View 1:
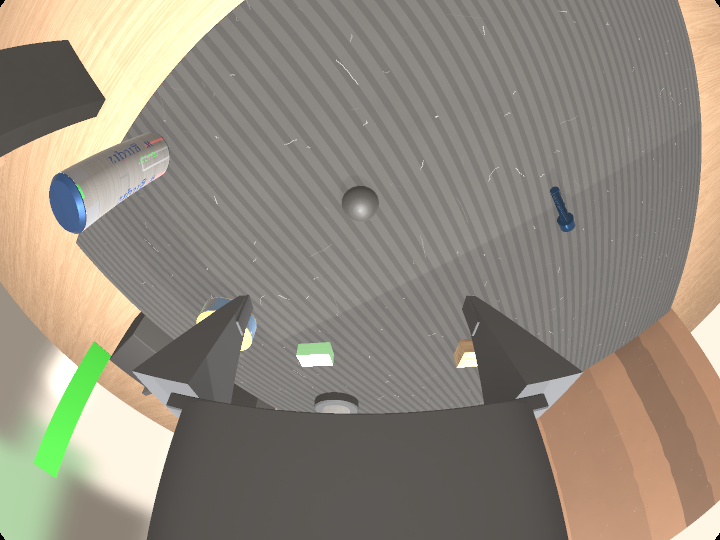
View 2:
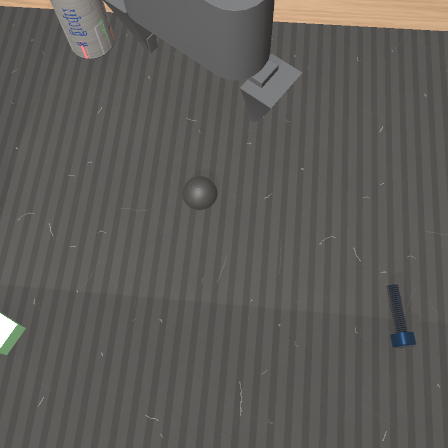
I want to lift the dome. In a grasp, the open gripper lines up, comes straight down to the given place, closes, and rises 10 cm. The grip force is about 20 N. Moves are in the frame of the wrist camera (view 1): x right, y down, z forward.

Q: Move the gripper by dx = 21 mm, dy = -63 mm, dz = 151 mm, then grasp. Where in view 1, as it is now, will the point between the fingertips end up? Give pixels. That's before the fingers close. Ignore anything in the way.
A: (379, 222)

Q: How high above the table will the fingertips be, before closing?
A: 11 mm

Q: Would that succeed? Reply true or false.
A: false

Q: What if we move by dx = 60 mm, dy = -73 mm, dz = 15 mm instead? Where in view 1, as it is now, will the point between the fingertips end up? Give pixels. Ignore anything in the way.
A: (466, 164)

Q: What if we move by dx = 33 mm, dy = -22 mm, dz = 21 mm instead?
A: (420, 256)

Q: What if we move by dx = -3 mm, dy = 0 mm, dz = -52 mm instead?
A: (343, 327)

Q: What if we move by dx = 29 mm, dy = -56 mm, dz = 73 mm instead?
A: (399, 212)

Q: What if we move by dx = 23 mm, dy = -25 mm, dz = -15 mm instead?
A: (416, 243)

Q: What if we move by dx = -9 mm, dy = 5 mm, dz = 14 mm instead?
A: (339, 309)

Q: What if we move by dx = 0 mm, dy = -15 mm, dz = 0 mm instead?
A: (357, 270)

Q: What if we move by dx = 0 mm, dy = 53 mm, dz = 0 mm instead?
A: (357, 410)
